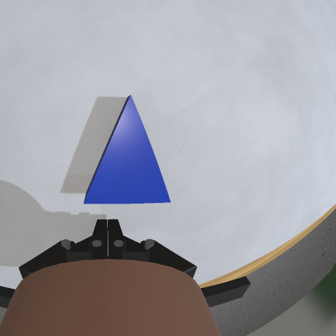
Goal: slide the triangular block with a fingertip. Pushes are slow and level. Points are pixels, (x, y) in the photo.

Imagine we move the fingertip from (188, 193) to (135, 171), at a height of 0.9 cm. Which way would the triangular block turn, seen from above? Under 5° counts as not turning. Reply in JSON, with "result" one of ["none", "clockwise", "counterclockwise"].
{"result": "clockwise"}
